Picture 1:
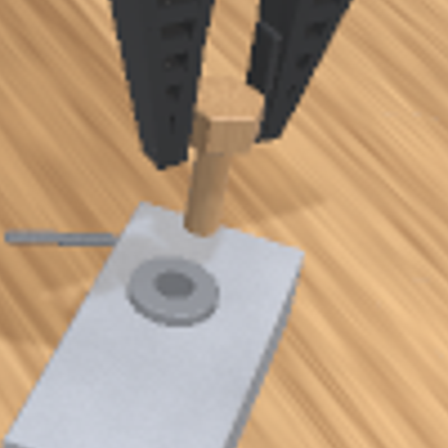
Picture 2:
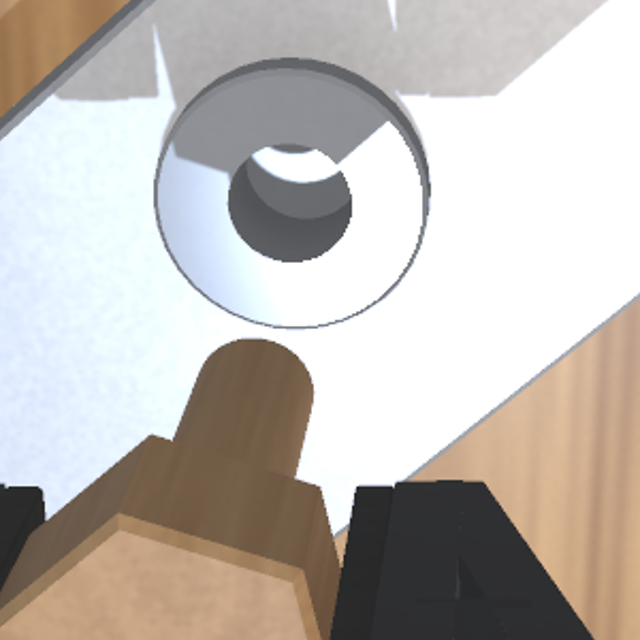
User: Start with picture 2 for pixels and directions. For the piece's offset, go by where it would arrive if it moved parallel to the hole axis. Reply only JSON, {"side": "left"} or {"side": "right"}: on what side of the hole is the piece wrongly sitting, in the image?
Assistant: {"side": "right"}
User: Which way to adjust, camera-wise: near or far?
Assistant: Near.
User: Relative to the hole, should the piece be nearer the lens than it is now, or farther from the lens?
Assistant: Nearer
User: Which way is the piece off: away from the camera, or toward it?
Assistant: away
